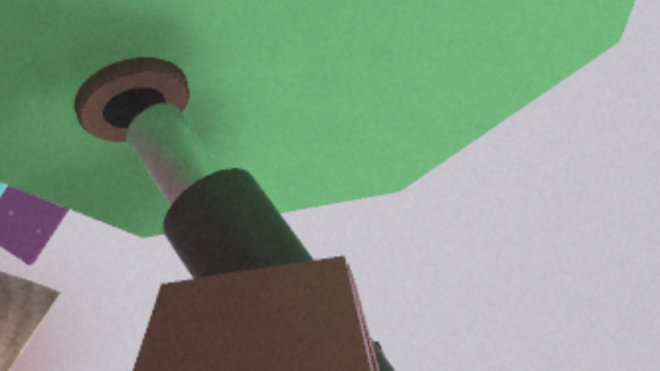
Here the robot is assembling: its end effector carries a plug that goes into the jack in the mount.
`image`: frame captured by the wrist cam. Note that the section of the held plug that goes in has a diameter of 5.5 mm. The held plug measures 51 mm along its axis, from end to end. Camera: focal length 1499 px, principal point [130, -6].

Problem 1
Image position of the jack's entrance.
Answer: [134, 107]

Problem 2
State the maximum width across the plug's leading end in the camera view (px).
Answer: 42 px

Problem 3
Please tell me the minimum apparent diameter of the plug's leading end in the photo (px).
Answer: 24 px

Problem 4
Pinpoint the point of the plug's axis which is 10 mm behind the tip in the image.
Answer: [203, 198]

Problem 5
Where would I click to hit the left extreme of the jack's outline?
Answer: [103, 116]

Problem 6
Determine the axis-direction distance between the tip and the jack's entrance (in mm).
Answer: 1.9 mm

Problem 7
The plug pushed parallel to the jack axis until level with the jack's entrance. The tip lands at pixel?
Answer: [144, 103]

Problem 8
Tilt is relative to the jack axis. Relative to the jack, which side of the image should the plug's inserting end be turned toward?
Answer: Right

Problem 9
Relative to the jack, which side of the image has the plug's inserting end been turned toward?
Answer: Left

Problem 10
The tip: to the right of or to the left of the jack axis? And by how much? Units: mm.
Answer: right, 1.0 mm

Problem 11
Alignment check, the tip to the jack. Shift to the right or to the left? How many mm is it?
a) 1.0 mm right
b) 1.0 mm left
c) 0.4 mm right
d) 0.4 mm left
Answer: b
